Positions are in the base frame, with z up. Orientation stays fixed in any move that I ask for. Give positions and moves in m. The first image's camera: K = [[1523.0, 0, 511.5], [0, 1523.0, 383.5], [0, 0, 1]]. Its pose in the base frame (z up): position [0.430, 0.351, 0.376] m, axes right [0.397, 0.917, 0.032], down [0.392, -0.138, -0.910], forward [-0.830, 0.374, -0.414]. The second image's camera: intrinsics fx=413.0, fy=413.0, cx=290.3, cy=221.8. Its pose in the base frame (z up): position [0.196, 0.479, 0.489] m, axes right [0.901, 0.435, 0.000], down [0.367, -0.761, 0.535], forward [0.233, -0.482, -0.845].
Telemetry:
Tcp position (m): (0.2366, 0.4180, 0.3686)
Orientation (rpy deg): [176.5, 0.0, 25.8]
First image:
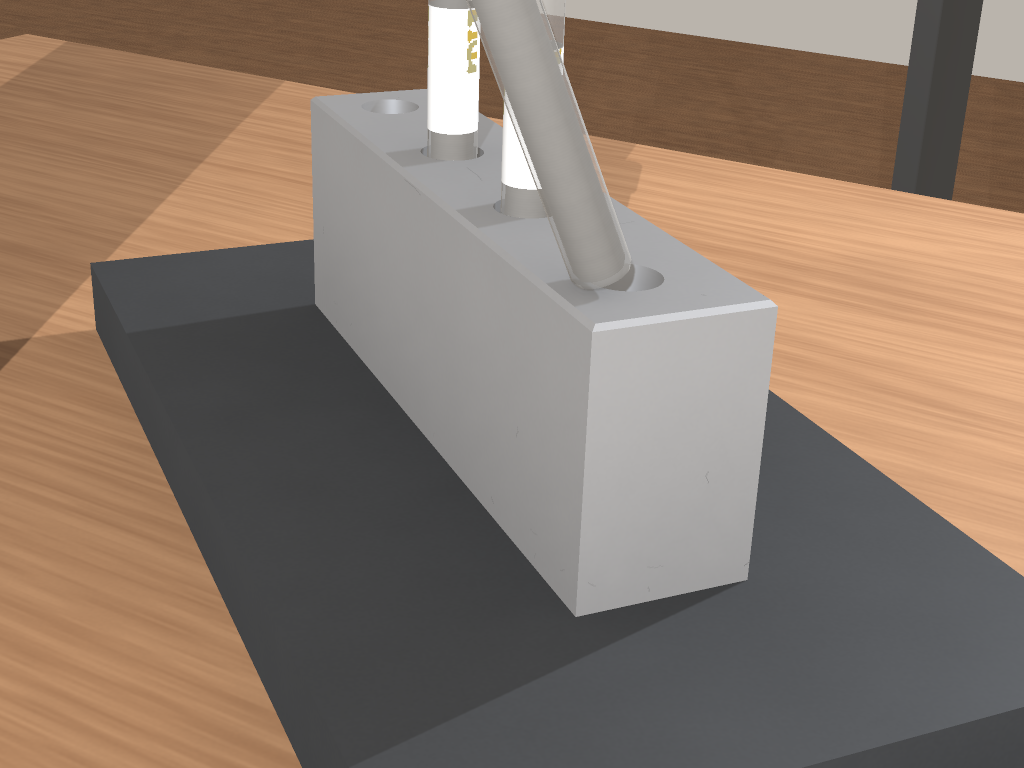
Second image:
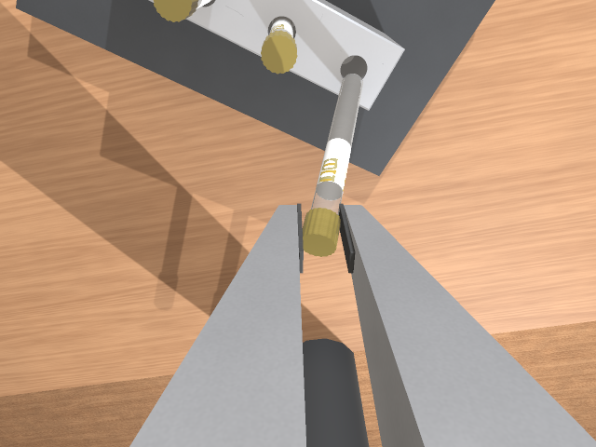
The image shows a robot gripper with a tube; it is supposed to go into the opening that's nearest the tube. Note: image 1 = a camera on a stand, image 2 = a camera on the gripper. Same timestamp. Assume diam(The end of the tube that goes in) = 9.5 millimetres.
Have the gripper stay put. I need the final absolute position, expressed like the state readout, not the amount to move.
(0.2366, 0.4180, 0.3686)
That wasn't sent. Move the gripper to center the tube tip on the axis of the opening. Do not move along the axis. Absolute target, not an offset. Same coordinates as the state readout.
(0.2347, 0.4227, 0.3686)
